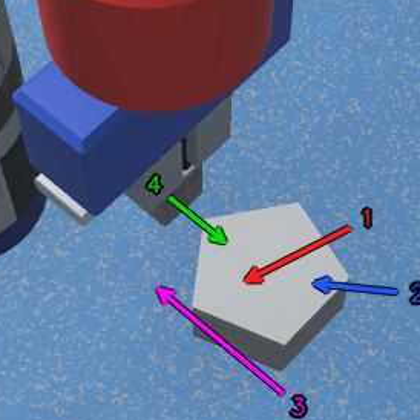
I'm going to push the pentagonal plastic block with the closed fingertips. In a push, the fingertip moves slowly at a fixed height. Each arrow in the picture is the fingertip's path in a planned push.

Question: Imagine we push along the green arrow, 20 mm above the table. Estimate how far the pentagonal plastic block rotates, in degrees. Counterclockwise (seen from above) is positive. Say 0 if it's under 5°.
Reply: 0

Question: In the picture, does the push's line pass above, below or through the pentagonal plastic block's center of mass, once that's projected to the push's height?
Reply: Through it

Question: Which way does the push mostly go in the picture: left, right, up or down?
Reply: right

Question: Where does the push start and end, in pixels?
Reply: From [170, 198] to [223, 241]
